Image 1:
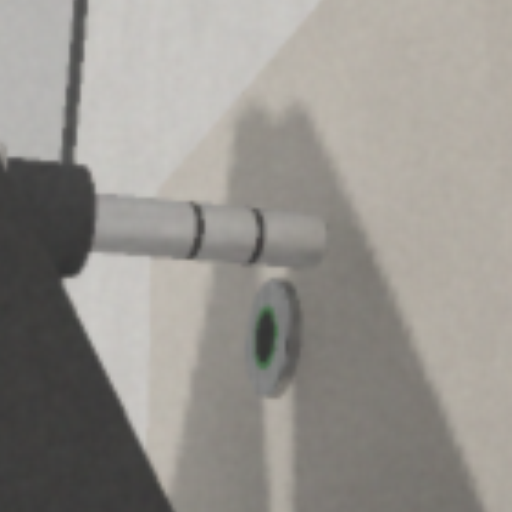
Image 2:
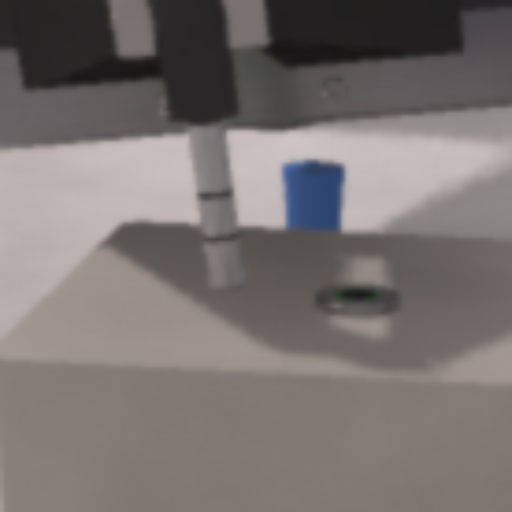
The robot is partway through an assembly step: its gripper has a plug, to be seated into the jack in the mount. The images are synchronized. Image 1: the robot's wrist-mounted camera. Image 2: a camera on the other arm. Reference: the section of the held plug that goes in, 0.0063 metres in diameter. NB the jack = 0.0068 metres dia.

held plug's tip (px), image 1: (320,242)
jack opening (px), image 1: (265,337)
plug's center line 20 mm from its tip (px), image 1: (162,228)
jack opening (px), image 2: (357,294)
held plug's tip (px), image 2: (228,288)
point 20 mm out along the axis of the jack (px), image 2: (358,185)
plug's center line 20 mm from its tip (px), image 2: (213,175)
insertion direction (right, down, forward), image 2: [-0.04, 0.93, 0.38]
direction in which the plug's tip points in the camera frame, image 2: [0.08, 0.94, 0.32]
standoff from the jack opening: 2 mm
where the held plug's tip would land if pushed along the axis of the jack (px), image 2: (229,298)
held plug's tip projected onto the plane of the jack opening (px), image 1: (333,243)
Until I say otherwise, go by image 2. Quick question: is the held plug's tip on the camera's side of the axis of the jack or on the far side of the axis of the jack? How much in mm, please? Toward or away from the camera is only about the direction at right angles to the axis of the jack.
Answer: 3 mm to the camera's side
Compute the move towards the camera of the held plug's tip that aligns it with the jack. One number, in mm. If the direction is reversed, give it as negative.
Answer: -3
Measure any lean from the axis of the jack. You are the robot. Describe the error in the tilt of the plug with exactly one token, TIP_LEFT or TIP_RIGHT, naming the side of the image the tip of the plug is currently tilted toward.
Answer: TIP_RIGHT
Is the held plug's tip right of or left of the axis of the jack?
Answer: left
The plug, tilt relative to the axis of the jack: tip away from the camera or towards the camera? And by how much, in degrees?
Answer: 4° towards
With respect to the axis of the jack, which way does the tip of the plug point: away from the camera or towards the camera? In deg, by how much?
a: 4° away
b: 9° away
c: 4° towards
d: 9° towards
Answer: c
